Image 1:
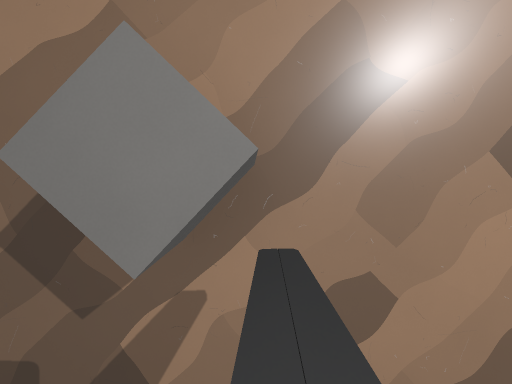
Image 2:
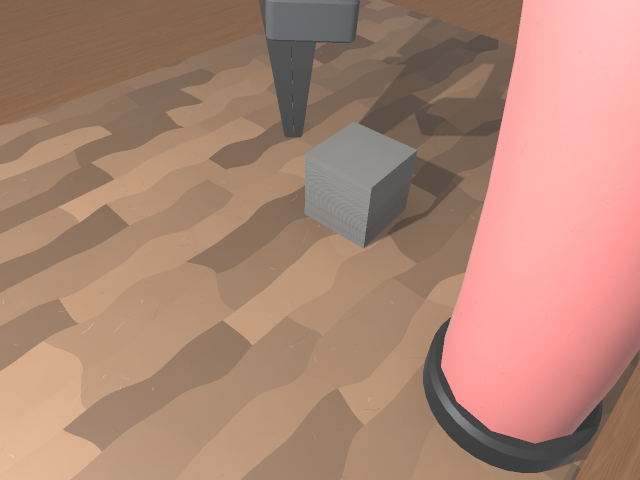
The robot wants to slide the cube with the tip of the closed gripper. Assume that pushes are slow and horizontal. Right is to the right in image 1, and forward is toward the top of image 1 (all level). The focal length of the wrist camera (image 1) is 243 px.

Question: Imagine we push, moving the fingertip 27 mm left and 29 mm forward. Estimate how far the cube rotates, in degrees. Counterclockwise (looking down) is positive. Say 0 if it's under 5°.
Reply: 8
